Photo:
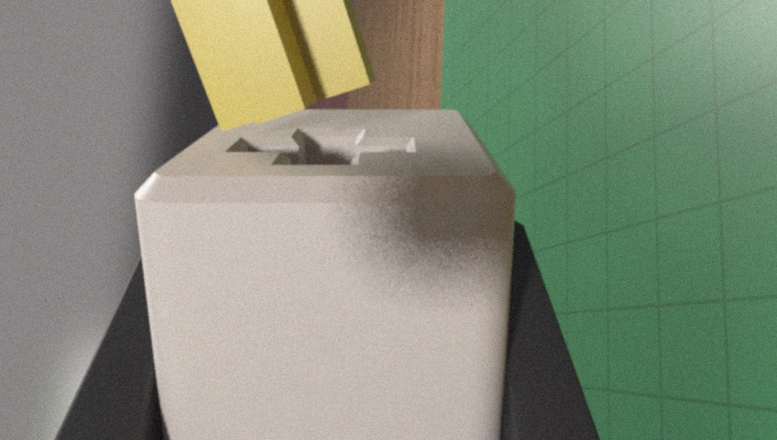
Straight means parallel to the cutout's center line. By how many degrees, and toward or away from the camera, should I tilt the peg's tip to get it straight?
5 degrees, away from the camera.
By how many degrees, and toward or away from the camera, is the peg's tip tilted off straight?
5 degrees, toward the camera.
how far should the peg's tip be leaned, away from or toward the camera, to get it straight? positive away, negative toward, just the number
+5°
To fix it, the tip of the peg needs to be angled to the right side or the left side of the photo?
It needs to be angled to the left side.
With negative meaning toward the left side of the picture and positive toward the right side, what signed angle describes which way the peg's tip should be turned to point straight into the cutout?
-17°
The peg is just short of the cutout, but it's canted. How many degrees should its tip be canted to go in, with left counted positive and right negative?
+17°
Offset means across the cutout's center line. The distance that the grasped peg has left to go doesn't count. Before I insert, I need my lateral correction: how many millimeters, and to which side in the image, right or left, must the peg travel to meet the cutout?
3 mm, right
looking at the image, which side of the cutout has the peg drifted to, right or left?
left
